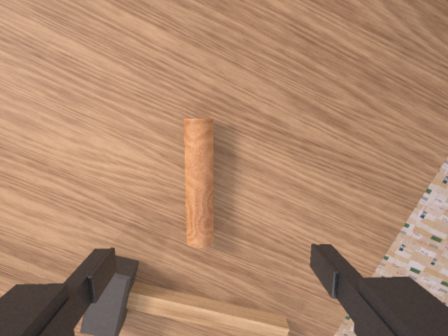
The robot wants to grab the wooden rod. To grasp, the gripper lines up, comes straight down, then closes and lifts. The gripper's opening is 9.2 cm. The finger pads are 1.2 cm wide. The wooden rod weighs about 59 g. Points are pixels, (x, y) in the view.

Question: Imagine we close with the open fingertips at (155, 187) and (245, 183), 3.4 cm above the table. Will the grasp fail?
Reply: Yes
